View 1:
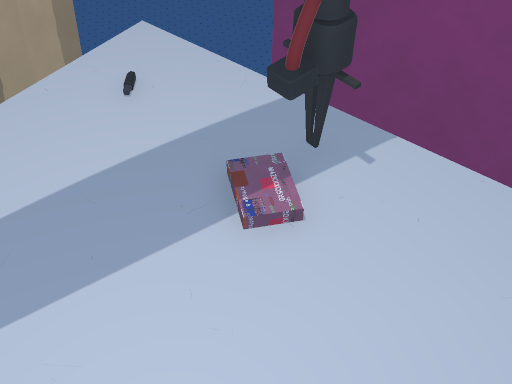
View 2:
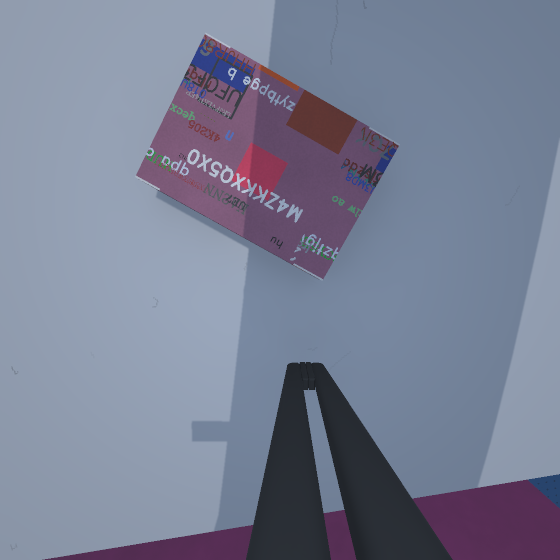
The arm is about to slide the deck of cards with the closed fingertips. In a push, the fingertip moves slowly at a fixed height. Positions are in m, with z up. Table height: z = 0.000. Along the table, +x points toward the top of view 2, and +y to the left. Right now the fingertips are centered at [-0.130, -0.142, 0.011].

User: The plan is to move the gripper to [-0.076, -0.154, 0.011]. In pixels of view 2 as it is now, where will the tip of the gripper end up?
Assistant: [335, 248]

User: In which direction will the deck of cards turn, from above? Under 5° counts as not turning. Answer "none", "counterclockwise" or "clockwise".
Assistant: counterclockwise
